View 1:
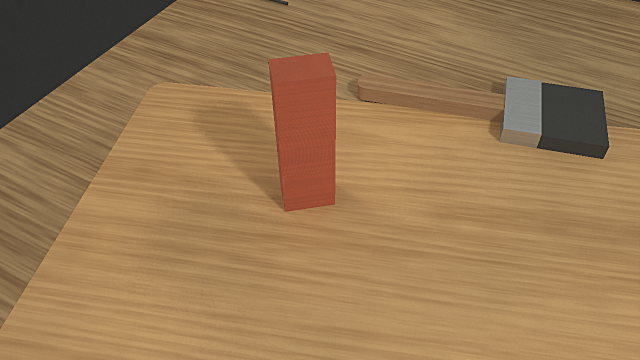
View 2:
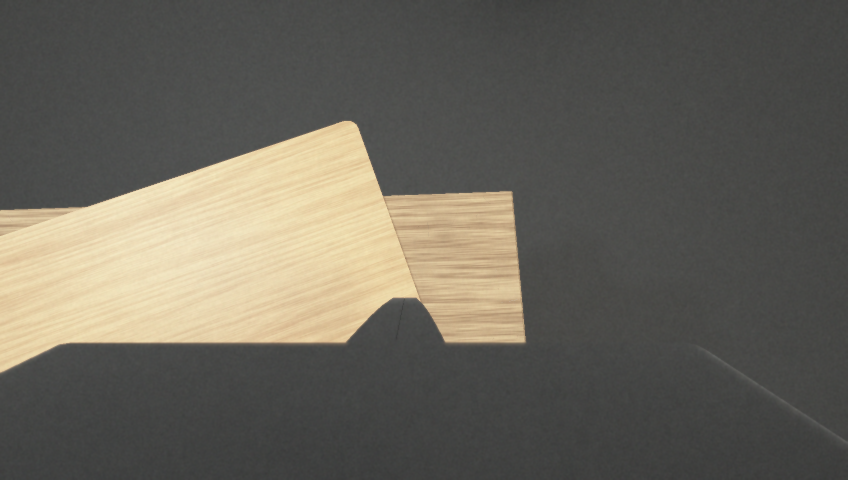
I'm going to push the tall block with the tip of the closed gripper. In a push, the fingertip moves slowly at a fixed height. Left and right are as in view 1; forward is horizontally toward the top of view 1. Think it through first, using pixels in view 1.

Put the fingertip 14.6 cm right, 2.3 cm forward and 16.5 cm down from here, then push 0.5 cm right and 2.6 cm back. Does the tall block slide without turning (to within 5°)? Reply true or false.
Center of mass: (304, 138)
Path: (309, 139) to (316, 166)
Looking along the push, its line passes 0.8 cm left of the center of mass.
Pushing on the left turns it clockwise.
Answer: false
